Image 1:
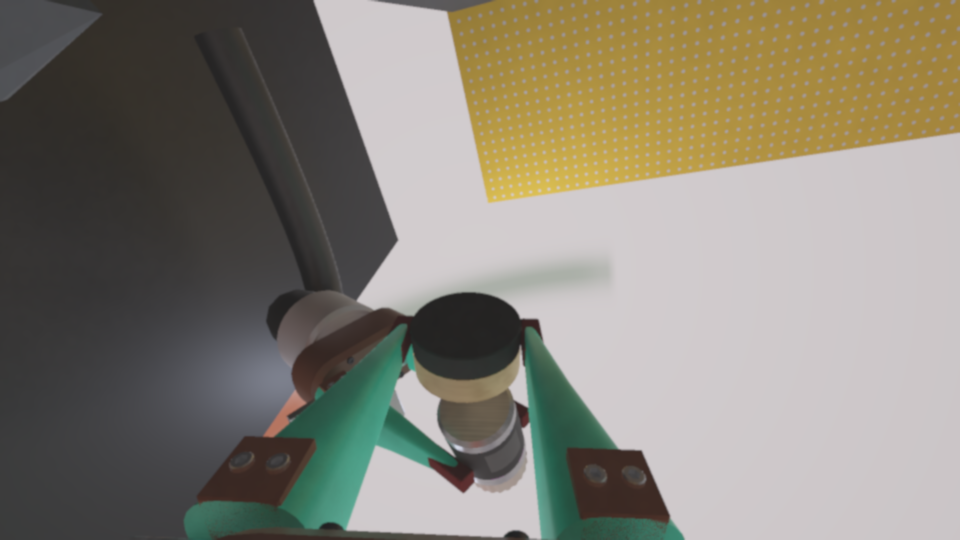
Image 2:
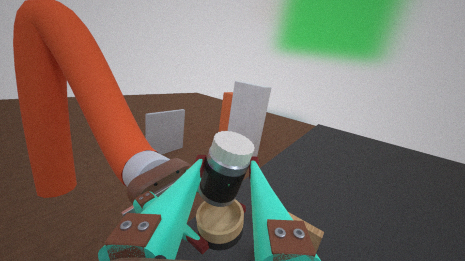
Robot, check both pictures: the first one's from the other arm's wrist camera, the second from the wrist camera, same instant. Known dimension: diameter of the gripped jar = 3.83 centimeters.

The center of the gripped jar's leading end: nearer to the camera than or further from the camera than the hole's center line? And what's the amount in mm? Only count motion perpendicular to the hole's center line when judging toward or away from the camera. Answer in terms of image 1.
6.7 mm nearer

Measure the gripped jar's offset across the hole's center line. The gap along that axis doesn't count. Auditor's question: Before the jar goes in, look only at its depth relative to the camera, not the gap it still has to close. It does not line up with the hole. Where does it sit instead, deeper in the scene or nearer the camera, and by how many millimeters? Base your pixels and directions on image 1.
Nearer the camera, 6.7 mm

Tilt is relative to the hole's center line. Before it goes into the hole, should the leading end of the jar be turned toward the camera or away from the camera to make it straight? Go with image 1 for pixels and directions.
away

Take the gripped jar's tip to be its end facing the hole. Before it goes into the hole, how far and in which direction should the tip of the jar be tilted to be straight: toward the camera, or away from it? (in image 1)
12° away from the camera
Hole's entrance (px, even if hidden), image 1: (467, 362)
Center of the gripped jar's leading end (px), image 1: (474, 406)
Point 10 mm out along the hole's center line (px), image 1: (468, 378)
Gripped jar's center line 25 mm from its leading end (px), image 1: (484, 430)
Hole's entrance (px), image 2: (220, 212)
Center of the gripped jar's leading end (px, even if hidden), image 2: (217, 192)
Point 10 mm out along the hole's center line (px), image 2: (219, 205)
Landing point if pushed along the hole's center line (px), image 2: (217, 207)
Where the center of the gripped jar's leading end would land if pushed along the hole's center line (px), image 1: (473, 372)

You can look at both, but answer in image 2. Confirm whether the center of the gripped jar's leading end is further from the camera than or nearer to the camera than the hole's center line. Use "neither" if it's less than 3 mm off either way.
Further

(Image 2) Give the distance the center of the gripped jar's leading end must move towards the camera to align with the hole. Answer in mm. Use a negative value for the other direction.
6.7
